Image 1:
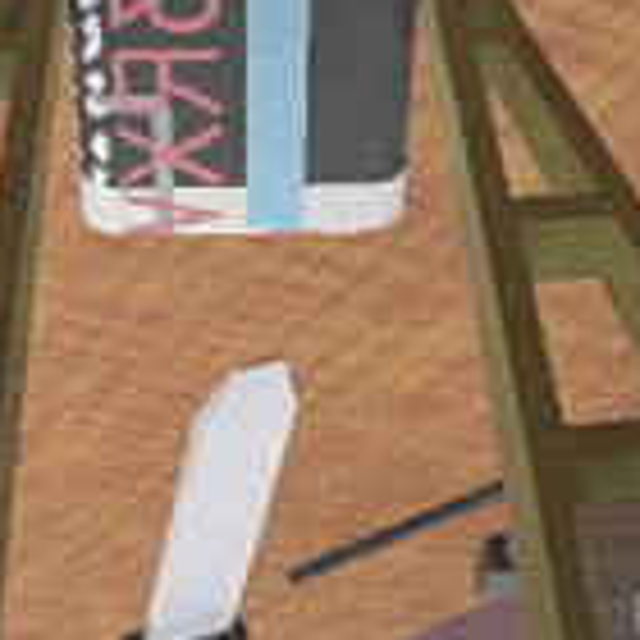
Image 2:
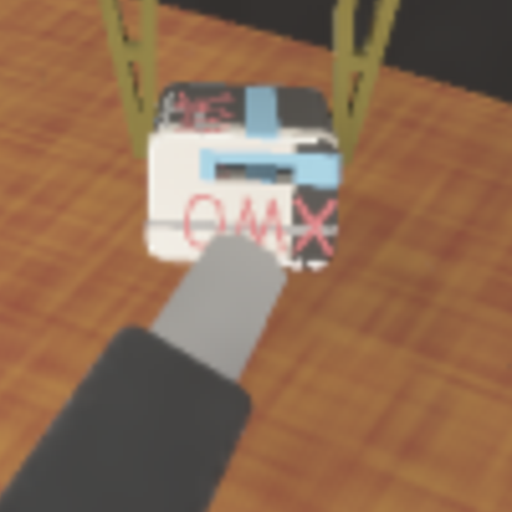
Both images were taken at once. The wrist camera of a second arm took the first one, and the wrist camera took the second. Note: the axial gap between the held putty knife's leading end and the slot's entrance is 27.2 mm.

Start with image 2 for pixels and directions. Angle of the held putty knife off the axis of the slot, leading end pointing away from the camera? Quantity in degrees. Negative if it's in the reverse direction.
2
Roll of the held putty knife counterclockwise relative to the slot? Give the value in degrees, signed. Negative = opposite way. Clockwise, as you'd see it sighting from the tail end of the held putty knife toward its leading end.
-27
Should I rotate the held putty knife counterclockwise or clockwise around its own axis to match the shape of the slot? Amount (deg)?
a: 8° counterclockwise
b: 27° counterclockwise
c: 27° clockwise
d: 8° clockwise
b
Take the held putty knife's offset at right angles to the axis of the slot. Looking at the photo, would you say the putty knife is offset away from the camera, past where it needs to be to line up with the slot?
Yes
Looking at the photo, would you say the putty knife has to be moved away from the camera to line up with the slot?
No
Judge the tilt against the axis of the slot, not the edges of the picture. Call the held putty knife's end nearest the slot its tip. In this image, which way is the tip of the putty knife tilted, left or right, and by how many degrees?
Right, 10 degrees
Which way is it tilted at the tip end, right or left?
right
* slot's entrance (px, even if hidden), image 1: (262, 198)
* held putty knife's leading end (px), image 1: (258, 363)
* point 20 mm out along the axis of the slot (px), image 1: (261, 340)
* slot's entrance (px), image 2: (255, 173)
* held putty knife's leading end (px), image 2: (255, 245)
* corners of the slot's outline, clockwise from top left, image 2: (215, 162), (296, 166), (295, 184), (214, 180)
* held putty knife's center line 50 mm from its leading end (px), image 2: (188, 364)
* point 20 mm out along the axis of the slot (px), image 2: (256, 208)
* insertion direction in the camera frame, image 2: [0.15, -0.46, 0.87]
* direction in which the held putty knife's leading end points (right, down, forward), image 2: [0.32, -0.43, 0.84]
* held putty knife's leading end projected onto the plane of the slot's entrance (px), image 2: (254, 194)
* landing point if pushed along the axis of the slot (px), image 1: (260, 176)
